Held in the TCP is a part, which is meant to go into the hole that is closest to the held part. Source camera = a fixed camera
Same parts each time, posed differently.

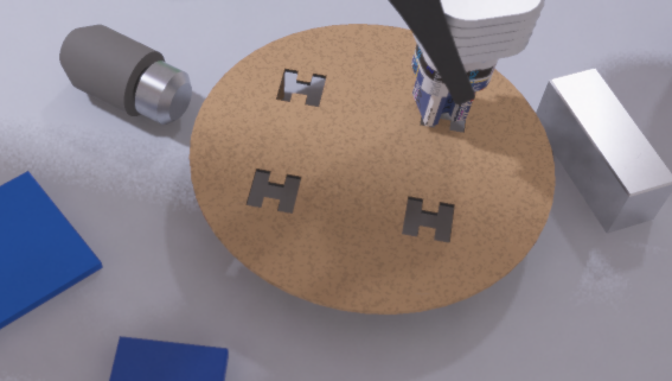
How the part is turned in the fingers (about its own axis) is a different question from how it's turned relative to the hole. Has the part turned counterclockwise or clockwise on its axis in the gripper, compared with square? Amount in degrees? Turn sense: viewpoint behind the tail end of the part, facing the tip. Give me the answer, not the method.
11 degrees counterclockwise

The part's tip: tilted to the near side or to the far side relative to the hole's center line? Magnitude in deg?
1 degree to the far side

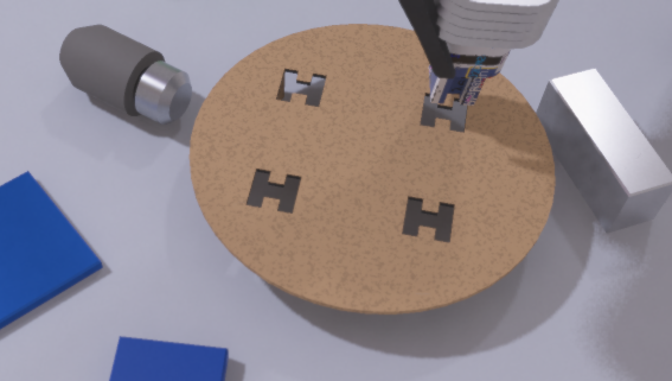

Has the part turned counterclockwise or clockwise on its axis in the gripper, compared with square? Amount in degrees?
31 degrees counterclockwise

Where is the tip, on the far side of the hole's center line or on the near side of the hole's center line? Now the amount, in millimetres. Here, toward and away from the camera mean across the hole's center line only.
3.3 mm to the far side

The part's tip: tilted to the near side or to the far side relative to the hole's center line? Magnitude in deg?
5 degrees to the far side

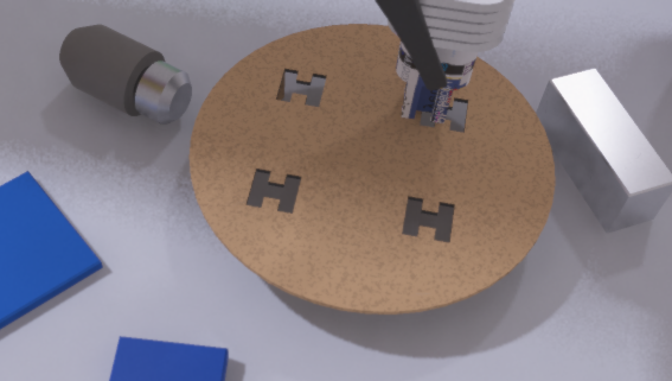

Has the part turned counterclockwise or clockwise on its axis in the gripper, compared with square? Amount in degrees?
4 degrees clockwise

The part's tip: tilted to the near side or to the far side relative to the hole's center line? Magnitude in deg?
2 degrees to the near side

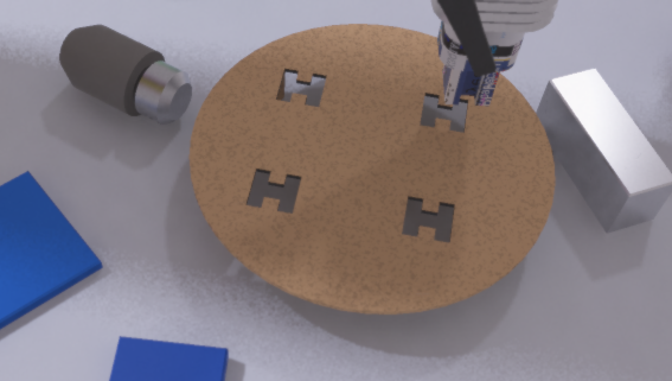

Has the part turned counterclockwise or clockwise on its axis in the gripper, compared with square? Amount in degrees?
0 degrees

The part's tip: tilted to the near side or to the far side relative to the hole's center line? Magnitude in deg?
0 degrees

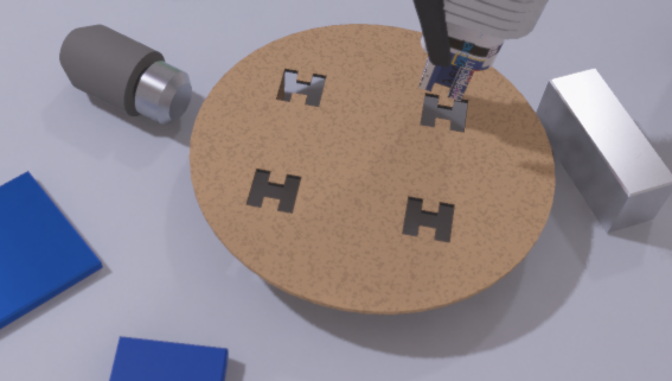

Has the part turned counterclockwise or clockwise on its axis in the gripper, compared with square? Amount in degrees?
14 degrees counterclockwise

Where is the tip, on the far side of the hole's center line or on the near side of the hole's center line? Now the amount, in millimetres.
2.1 mm to the far side

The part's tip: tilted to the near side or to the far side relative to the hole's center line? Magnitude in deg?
3 degrees to the far side

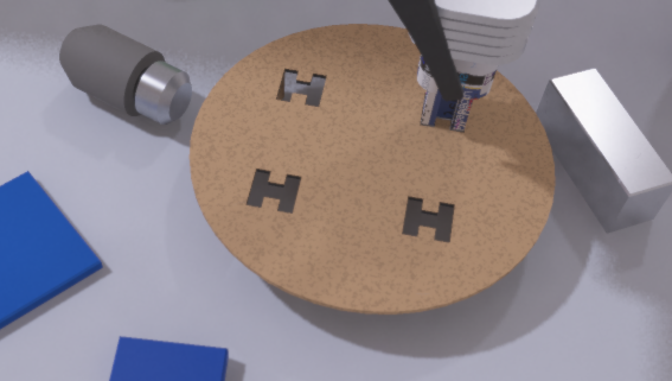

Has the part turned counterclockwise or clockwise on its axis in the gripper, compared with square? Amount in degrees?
0 degrees

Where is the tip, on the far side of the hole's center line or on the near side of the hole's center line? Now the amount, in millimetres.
0.0 mm

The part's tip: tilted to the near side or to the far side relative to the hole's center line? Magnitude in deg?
0 degrees

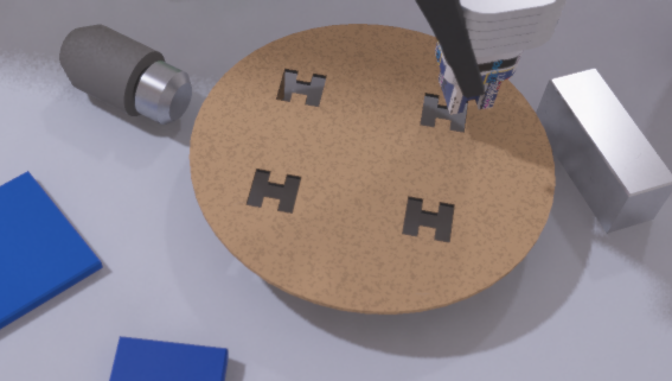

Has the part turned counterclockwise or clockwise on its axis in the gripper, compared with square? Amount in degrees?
23 degrees counterclockwise

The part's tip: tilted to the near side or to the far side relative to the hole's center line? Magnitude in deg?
6 degrees to the far side

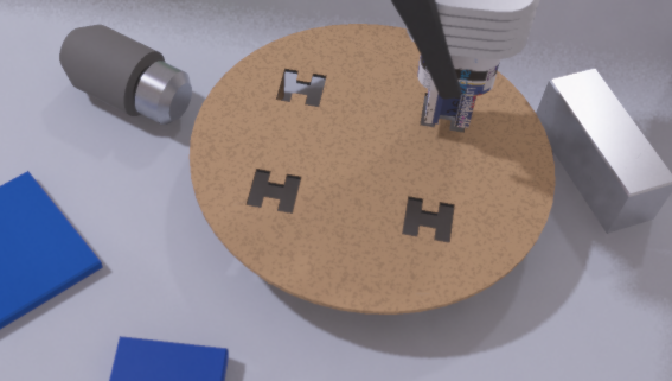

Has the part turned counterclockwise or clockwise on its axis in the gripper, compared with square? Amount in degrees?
6 degrees counterclockwise

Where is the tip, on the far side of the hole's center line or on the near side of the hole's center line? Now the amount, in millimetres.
3.5 mm to the near side
